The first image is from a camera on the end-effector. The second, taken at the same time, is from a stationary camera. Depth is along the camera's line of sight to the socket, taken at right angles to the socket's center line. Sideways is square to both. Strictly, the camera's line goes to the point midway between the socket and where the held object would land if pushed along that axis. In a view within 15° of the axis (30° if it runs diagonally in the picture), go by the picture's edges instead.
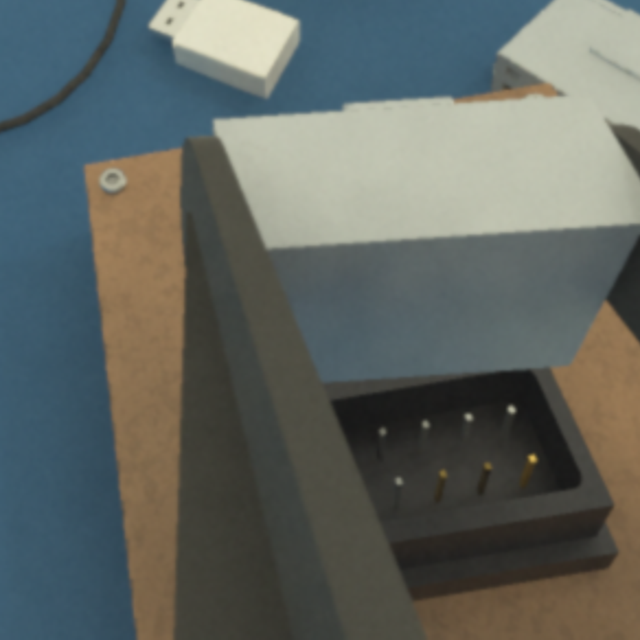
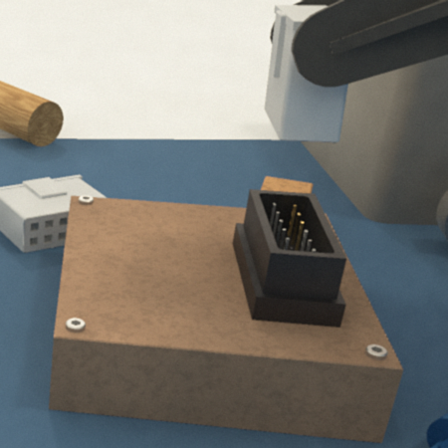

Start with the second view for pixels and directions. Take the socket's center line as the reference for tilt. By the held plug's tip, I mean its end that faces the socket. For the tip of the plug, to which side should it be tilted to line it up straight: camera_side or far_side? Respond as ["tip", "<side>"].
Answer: ["tip", "far_side"]
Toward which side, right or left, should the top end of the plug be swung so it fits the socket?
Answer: right
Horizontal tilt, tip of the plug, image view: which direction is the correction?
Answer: Left
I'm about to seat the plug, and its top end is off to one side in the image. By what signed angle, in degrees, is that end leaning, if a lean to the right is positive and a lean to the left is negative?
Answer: -3°
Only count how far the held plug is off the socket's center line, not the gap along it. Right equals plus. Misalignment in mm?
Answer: -3.8 mm
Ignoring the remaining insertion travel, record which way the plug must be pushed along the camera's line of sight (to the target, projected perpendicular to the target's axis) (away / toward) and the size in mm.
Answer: Away, 4.4 mm
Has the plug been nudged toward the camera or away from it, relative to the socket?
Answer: Toward it
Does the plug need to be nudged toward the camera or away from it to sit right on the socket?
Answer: Away from it
